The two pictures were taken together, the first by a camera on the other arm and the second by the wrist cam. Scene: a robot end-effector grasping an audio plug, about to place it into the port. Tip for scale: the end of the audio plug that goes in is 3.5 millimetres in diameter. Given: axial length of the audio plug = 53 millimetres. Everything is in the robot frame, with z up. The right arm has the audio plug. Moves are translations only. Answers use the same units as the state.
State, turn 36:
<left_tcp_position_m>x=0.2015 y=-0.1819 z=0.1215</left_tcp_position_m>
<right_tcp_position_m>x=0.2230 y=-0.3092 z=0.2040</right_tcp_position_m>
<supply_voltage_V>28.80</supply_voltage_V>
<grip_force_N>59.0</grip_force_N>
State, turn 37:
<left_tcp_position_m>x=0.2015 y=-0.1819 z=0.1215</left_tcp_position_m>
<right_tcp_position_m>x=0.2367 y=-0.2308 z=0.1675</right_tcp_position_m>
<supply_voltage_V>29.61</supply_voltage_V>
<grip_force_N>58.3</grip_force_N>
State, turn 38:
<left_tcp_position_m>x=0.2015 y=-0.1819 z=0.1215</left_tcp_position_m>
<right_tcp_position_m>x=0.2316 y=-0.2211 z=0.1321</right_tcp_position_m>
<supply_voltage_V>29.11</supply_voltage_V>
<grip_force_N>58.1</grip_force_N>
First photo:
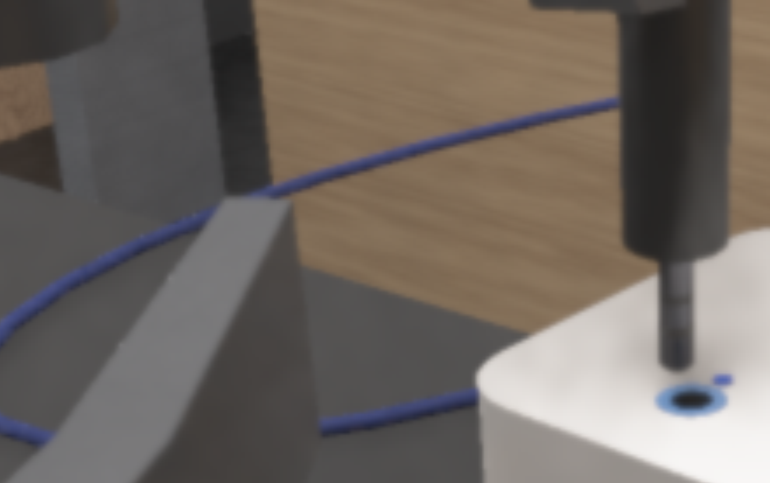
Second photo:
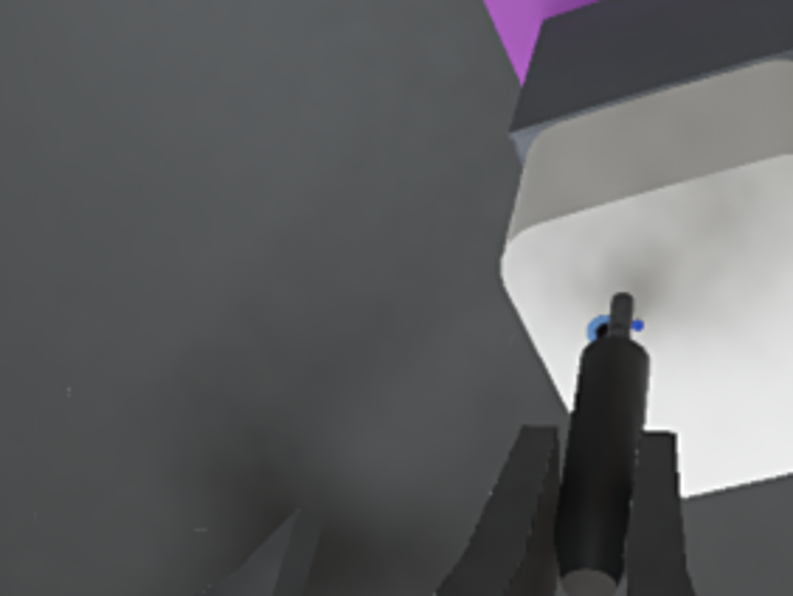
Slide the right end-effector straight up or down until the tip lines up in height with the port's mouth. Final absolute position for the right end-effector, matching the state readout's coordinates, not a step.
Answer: x=0.2316 y=-0.2211 z=0.1318
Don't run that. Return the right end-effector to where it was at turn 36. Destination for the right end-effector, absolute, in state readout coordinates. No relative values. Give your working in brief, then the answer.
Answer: Now at x=0.2316 y=-0.2211 z=0.1321
Move by x=-0.0086 y=-0.0881 z=0.0719
x: 0.2316 - 0.0086 = 0.2230
y: -0.2211 - 0.0881 = -0.3092
z: 0.1321 + 0.0719 = 0.2040
Answer: x=0.2230 y=-0.3092 z=0.2040
